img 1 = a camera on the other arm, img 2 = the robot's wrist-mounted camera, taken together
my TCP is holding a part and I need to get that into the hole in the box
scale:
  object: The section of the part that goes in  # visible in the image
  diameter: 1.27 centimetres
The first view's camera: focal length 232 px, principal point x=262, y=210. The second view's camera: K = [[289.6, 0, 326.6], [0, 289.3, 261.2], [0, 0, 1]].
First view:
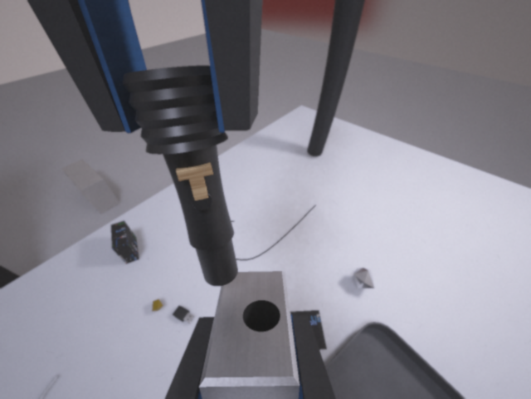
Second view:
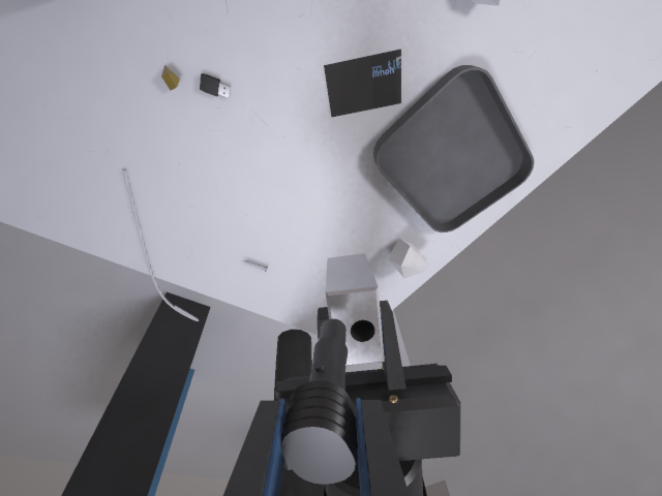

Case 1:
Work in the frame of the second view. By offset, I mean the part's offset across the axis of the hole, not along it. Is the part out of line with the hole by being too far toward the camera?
Yes
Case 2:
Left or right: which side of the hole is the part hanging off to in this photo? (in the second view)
left
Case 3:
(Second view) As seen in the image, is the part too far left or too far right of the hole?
Too far left
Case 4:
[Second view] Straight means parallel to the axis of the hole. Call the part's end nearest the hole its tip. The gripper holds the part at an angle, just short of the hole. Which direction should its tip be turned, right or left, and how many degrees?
Left, 4 degrees
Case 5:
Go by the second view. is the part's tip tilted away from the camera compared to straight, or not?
no
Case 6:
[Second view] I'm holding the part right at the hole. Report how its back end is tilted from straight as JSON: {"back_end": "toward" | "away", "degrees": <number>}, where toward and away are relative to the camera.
{"back_end": "away", "degrees": 3}
